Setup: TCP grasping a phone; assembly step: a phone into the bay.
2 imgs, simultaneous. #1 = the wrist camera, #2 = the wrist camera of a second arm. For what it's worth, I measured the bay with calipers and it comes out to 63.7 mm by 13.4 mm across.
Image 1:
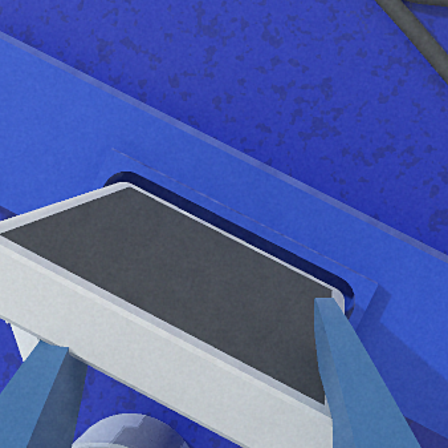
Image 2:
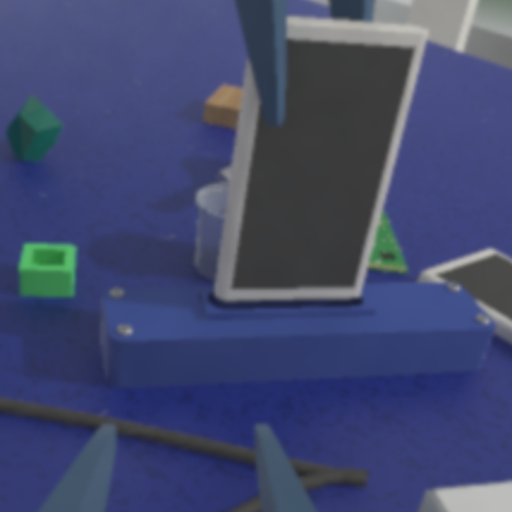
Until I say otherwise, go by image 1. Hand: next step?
It's lined up and straight, so push it straight in.
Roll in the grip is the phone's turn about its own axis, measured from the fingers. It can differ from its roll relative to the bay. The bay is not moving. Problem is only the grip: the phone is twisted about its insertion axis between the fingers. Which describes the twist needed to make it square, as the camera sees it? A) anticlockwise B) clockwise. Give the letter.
A
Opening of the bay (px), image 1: [225, 251]
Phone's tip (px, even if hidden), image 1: [223, 252]
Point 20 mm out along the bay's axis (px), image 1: [214, 263]
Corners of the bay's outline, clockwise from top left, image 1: [115, 162], [363, 289], [337, 342], [90, 214]
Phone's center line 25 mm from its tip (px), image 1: [210, 268]
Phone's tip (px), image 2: [288, 293]
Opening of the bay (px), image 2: [287, 298]
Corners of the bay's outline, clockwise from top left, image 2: [205, 291], [355, 288], [368, 306], [212, 310]
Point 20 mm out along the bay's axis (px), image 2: [296, 254]
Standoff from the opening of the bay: 2.4 mm
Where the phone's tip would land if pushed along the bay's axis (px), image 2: [287, 298]
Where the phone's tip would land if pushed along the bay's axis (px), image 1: [224, 251]
